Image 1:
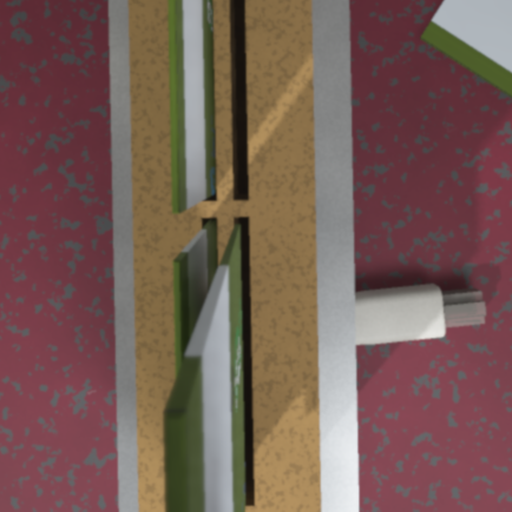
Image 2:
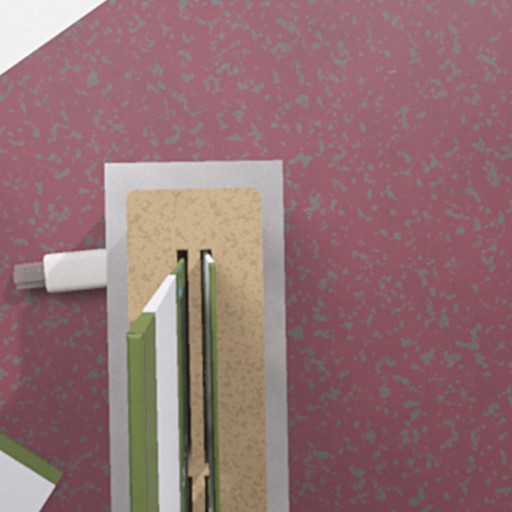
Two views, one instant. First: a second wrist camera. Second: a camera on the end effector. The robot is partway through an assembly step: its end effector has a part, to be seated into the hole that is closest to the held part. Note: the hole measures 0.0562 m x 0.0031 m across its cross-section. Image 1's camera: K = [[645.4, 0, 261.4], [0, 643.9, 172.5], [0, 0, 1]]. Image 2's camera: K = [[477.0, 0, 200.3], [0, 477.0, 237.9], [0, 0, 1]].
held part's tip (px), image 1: (240, 380)
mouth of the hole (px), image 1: (244, 361)
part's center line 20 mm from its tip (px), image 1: (236, 427)
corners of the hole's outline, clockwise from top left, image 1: (233, 216), (249, 216), (255, 505), (239, 506)
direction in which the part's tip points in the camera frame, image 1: [-0.01, -0.01, 1.00]
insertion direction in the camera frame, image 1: [-0.01, 0.00, 1.00]
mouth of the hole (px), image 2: (184, 356)
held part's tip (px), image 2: (184, 375)
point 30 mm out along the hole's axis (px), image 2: (180, 394)
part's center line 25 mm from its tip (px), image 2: (181, 415)
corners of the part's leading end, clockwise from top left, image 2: (180, 265), (184, 265), (188, 484), (184, 485)
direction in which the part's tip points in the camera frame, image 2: [-0.01, 0.00, 1.00]
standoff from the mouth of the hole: 13.7 mm
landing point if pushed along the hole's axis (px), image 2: (185, 359)
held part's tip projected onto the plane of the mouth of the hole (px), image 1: (242, 357)
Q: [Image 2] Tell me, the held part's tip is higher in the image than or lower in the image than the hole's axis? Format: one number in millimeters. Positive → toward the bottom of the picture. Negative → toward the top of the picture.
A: 0.8
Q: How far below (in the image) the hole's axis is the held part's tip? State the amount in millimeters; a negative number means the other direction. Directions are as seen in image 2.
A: 0.8
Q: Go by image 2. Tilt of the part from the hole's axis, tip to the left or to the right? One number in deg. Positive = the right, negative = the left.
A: 0
